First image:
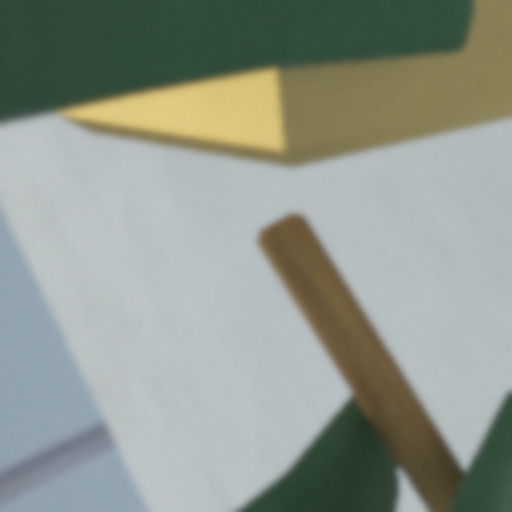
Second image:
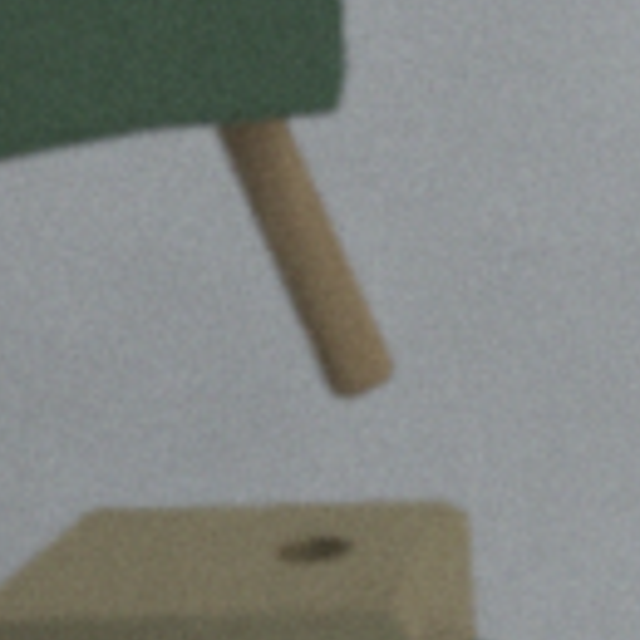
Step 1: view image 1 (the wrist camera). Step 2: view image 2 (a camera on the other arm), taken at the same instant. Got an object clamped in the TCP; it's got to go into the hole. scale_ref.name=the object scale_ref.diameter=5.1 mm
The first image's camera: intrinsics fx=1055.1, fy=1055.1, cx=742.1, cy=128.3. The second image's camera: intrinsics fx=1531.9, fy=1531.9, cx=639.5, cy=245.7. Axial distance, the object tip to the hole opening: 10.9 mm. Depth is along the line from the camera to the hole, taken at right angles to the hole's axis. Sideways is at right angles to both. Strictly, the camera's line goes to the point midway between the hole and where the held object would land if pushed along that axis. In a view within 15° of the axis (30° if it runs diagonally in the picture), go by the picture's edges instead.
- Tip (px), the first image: (275, 221)
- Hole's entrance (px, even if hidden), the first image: (270, 118)
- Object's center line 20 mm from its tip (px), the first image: (383, 391)
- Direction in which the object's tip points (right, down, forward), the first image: [-0.47, -0.87, -0.16]
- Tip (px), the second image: (367, 390)
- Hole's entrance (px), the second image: (313, 549)
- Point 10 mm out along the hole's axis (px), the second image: (304, 412)
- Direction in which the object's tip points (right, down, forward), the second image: [0.42, 0.90, -0.12]
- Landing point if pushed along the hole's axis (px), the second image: (376, 538)
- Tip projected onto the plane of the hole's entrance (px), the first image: (264, 111)
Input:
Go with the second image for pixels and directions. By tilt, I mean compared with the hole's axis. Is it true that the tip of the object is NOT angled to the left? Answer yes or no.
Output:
yes
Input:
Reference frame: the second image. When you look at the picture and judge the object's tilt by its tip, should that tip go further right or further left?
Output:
The tip should go further left.
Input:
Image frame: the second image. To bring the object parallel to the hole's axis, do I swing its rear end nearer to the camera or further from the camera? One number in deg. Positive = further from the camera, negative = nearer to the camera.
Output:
-20
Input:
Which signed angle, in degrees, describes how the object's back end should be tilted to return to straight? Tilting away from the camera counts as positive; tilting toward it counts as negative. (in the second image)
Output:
-20°
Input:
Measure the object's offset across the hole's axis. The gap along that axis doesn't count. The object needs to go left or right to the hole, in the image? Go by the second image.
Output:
Left
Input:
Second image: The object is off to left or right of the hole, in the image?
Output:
Right
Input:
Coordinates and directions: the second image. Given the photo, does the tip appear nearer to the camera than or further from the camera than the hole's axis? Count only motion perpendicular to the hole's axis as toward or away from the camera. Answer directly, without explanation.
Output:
Further
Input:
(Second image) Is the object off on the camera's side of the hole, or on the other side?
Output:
the other side
